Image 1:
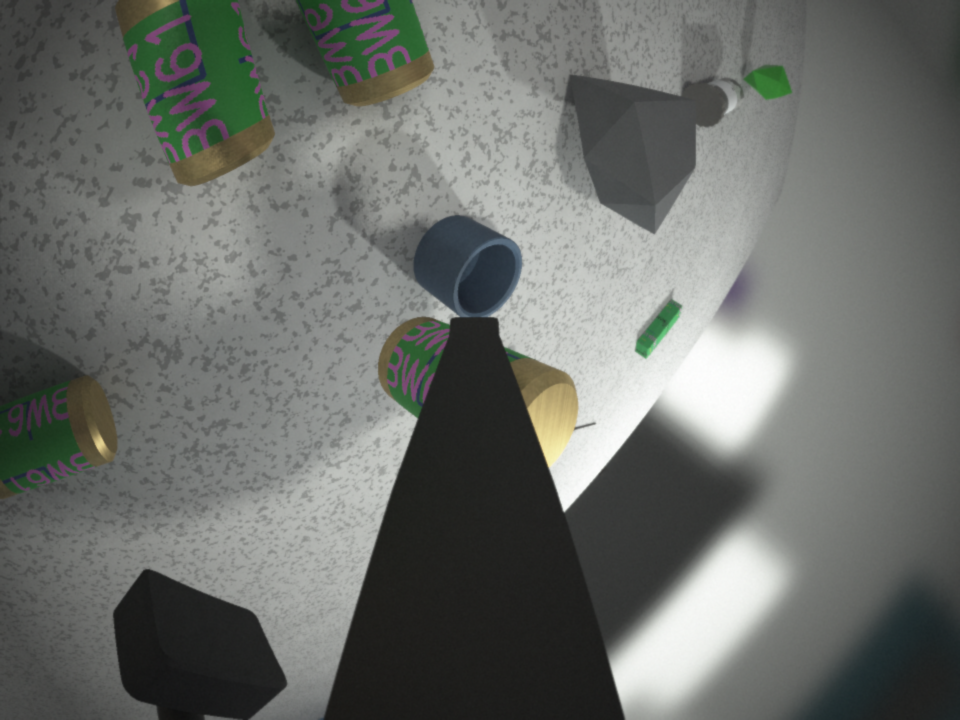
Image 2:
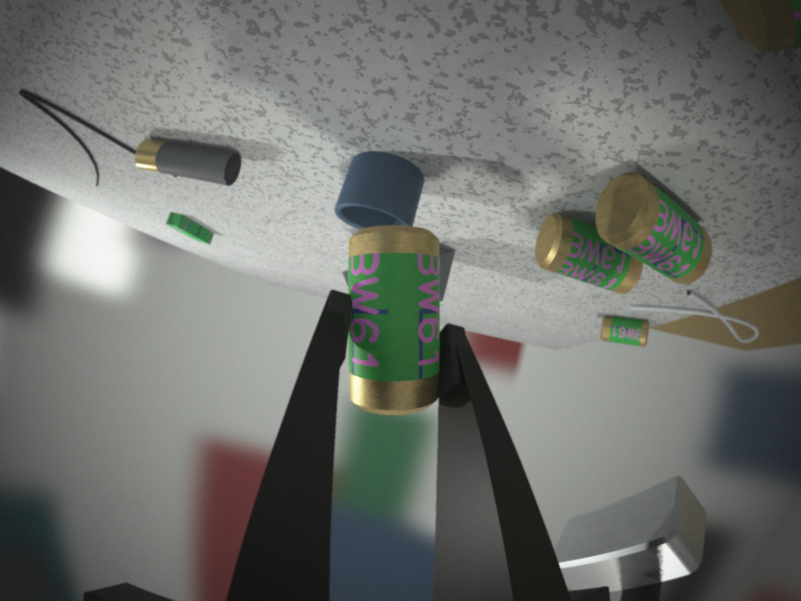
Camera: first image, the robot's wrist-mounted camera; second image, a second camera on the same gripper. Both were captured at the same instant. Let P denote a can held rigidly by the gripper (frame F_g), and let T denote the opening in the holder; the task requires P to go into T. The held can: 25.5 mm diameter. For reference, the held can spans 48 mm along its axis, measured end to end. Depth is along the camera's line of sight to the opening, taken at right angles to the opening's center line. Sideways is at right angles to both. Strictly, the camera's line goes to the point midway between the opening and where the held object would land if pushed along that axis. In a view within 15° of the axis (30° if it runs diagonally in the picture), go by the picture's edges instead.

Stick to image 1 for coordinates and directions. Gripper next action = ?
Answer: Swing the can's back end 11.7 degrees toward the bottom of the picture and 11.5 degrees further from the camera, pivoting on its leading end. Shift the can 34.2 mm toward the top of the picture and 25.7 mm further from the camera. Then slide it straight in.
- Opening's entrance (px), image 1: (490, 281)
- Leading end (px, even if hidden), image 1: (414, 358)
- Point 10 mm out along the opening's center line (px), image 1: (509, 293)
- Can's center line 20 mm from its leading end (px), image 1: (457, 383)
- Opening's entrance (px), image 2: (372, 222)
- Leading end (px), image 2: (393, 233)
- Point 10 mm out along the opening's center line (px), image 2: (365, 244)
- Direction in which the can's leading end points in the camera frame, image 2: [0.00, -1.00, 0.01]
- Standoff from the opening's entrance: 15.9 mm
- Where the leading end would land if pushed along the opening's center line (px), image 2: (407, 185)
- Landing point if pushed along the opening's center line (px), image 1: (386, 330)
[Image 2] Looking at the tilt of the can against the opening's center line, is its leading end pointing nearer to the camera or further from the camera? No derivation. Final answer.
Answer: Nearer
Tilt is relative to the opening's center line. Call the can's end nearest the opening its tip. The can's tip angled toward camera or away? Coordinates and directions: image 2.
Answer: toward
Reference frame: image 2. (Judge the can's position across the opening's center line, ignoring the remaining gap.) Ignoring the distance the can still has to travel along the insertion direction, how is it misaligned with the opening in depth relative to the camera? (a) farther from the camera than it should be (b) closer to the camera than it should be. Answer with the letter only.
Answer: b
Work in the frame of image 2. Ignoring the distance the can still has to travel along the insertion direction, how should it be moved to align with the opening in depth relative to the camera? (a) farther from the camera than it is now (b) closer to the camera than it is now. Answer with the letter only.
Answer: a
